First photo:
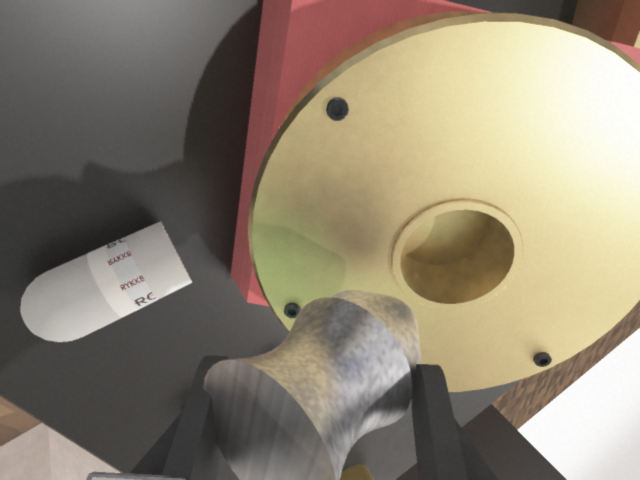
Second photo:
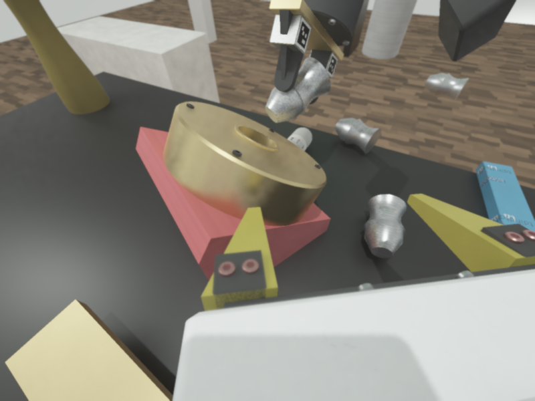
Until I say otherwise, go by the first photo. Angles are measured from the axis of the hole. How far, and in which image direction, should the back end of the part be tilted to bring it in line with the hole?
29° to the right
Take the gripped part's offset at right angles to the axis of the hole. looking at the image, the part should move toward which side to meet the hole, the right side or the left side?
the right side
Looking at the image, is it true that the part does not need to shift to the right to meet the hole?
No
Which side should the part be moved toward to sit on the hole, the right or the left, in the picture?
right
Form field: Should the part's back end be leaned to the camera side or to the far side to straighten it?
The back end should be leaned 20° to the far side.
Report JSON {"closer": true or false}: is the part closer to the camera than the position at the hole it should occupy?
{"closer": false}
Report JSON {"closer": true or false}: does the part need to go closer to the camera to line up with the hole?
{"closer": true}
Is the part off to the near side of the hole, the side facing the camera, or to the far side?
far
